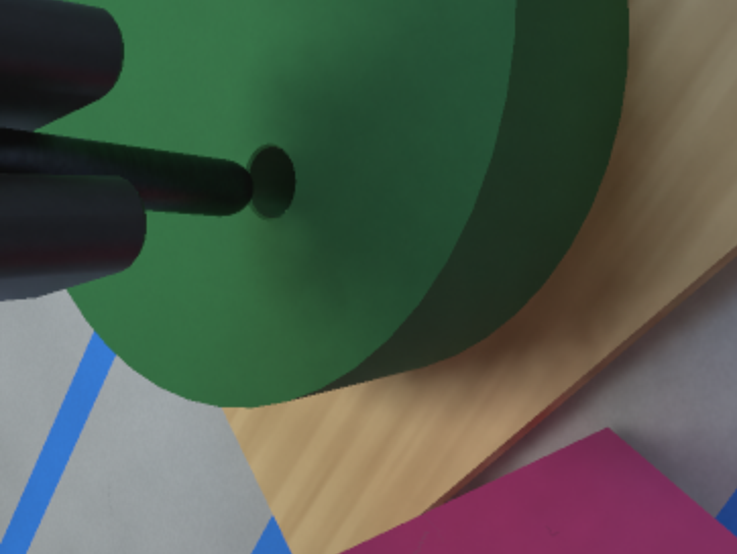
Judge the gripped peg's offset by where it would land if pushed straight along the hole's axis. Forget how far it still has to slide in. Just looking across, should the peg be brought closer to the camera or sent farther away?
closer

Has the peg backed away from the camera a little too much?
Yes

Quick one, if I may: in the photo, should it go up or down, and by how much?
Up, 1 mm

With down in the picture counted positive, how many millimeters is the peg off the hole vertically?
1 mm

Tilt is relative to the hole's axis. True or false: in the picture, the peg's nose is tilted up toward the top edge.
False

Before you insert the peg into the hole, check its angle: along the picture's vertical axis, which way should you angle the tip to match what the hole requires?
Up

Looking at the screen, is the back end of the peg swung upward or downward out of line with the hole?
upward
